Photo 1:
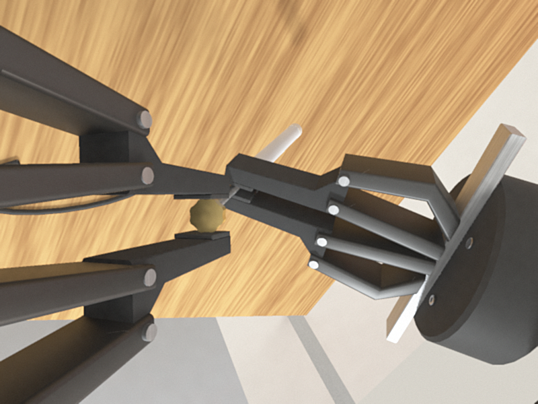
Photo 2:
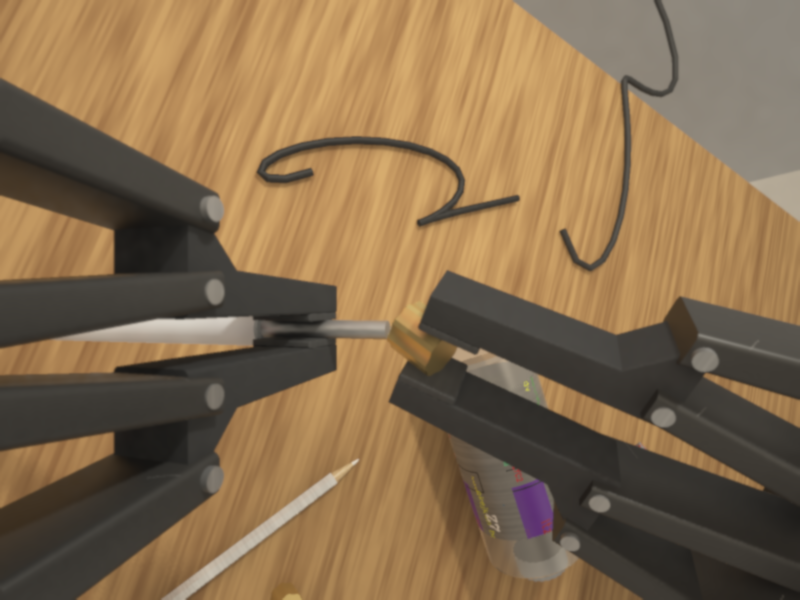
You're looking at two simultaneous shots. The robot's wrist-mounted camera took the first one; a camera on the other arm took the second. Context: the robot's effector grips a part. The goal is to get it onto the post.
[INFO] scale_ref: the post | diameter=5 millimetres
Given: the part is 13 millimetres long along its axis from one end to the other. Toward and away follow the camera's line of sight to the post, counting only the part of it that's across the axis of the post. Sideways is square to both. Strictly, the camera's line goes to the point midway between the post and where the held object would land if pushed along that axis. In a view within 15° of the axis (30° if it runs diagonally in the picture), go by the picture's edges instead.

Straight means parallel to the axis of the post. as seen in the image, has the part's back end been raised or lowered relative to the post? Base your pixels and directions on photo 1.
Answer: it's been raised.

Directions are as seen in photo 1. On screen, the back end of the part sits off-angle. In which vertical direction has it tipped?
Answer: Up

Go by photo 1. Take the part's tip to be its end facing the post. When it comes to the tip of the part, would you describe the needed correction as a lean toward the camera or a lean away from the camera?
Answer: Toward

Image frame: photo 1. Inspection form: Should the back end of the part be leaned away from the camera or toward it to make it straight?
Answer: The back end should be leaned 35° away from the camera.
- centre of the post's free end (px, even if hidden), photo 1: x=215, y=204
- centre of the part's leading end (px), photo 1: x=210, y=213
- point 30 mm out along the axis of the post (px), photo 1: x=177, y=240
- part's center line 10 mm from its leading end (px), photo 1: x=207, y=215
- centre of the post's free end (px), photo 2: x=387, y=330
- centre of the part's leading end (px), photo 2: x=405, y=323
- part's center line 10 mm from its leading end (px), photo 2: x=434, y=345
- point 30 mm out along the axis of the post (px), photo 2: x=502, y=332
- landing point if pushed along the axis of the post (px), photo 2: x=386, y=323
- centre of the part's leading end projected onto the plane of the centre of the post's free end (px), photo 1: x=216, y=208

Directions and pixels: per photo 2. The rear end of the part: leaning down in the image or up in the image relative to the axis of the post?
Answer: down
